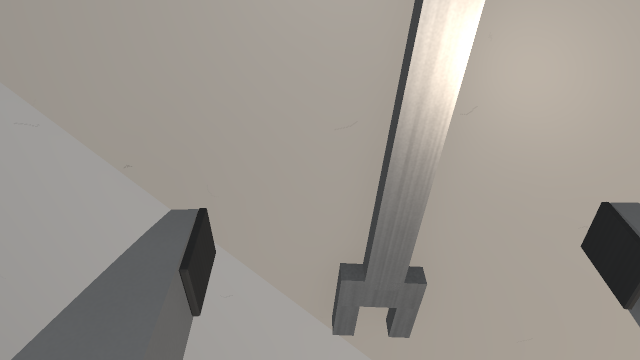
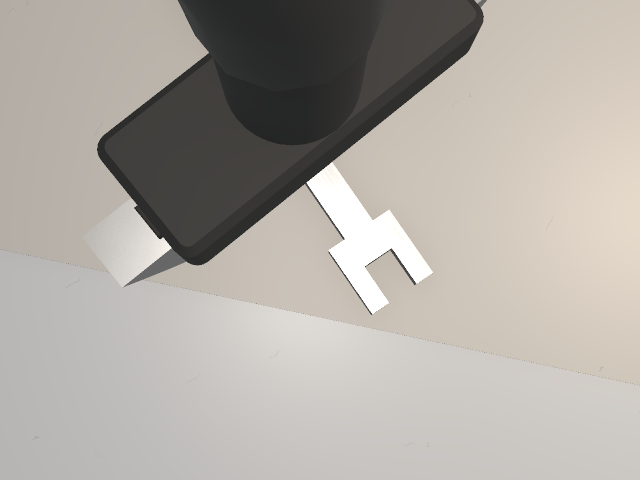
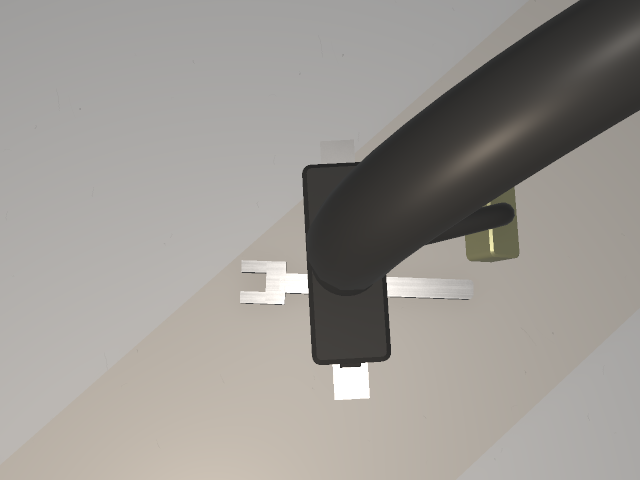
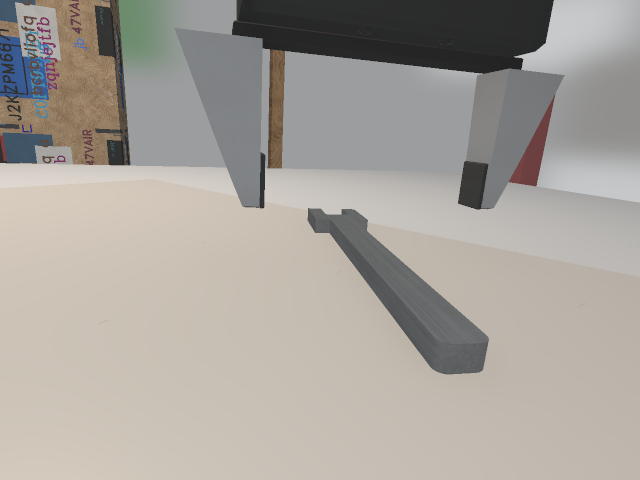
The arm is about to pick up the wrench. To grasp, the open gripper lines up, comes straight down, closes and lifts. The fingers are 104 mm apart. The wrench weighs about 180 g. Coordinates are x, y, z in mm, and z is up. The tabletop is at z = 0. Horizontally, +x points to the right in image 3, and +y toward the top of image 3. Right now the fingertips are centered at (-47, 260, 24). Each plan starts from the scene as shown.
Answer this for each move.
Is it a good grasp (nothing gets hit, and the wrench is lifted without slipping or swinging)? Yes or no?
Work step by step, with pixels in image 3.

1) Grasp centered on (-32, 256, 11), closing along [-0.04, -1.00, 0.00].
Open fingertips: (358, 354) and (363, 212)
Their height above the table: 11 mm
Way in: clear.
Between the pads: nothing. They close 3 mm short of it.
Answer: No

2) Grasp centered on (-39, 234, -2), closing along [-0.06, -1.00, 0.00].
Open fingertips: (346, 386) and (353, 245)
Their height above the table: -2 mm
Way in: a finger hits the table at (364, 243).
Answer: No

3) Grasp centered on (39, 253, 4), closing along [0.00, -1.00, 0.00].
Open fingertips: (455, 218) and (458, 360)
Their height above the table: 4 mm
Way in: clear.
The fingers overlap it by 4 mm from their tips.
Width at the pads: 14 mm
Once gripped, the pads press on it head-on.
Weight: about 180 g
Center of mass: (346, 285), 82 mm horizontally from the middle of where it's gripped
The pads can hold that.
Answer: Yes

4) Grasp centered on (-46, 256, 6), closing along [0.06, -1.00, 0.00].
Open fingertips: (338, 214) and (346, 355)
Their height above the table: 6 mm
Way in: clear.
The fingers overlap it by 3 mm from their tips.
Width at the pads: 14 mm
Once gripped, the pads press on it head-on.
Weight: about 180 g
Center of mass: (346, 285), 3 mm horizontally from the middle of where it's gripped
The pads can hold that.
Answer: Yes

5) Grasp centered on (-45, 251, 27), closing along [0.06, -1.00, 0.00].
Open fingertips: (340, 216) and (348, 361)
Their height above the table: 27 mm
Way in: clear.
Between the pads: nothing. They close 19 mm short of it.
Answer: No
